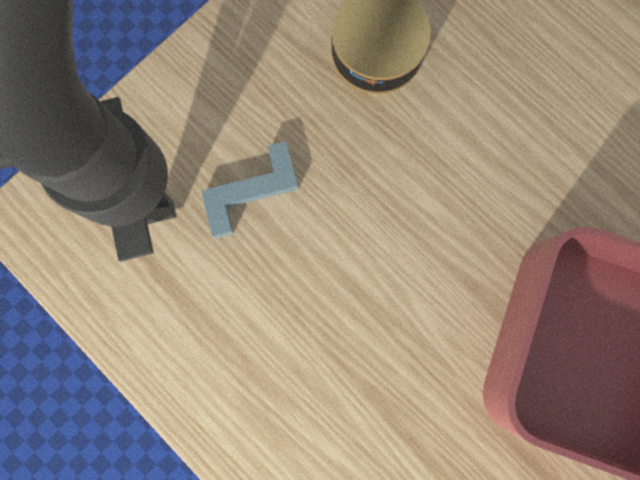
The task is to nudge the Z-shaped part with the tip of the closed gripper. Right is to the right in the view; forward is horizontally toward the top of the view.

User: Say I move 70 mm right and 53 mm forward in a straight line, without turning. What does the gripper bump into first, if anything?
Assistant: The Z-shaped part
